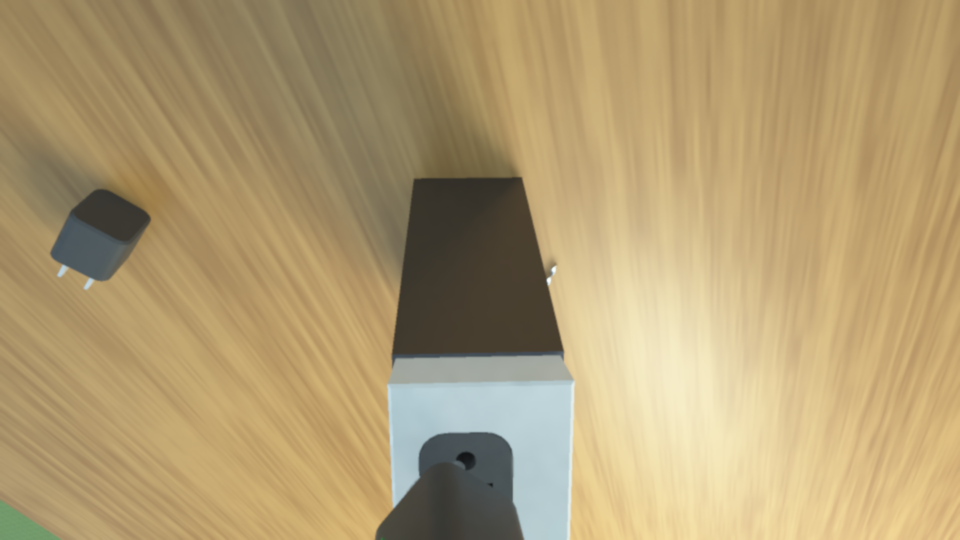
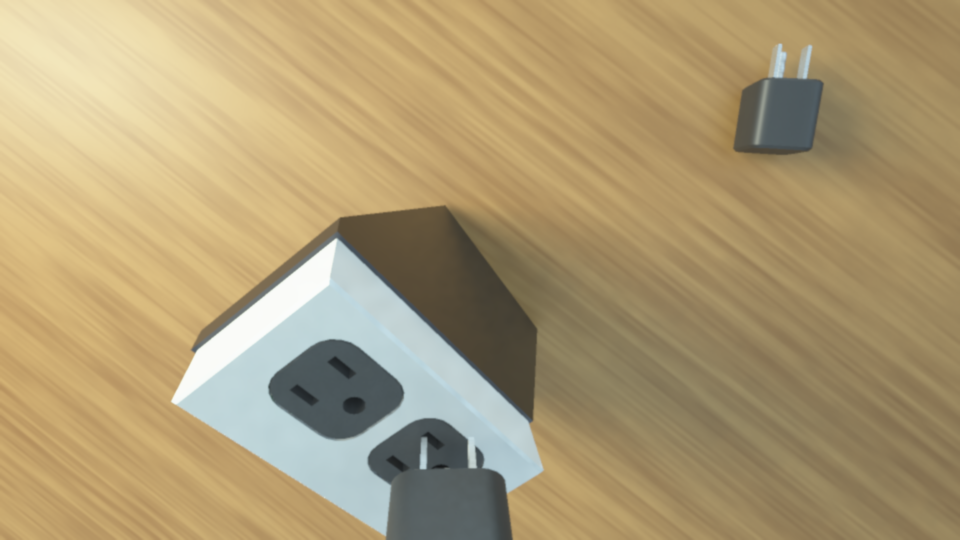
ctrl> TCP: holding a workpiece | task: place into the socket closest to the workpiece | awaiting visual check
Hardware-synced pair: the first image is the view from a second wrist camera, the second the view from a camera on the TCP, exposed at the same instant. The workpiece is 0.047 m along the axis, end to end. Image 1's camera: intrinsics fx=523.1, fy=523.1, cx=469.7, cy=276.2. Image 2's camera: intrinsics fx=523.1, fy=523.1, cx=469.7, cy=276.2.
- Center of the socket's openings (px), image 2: [427, 461]
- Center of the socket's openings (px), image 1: [466, 479]
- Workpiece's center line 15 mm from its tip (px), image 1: [446, 519]
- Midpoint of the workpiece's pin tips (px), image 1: [443, 482]
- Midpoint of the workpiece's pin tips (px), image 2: [447, 457]
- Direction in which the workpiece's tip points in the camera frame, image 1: [-0.09, -0.25, 0.96]
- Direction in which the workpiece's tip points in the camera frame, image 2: [-0.05, -0.48, 0.87]
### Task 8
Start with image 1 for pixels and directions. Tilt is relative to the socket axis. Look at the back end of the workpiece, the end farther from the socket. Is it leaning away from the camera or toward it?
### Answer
Away
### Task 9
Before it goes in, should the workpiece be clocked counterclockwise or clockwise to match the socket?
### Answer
counterclockwise
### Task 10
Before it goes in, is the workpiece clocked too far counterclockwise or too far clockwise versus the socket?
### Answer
clockwise
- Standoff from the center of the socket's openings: 2.3 mm
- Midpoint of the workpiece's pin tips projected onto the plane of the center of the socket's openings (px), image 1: [443, 477]
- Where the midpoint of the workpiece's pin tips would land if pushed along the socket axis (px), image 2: [446, 451]
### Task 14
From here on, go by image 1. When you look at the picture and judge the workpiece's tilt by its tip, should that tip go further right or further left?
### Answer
The tip should go further right.
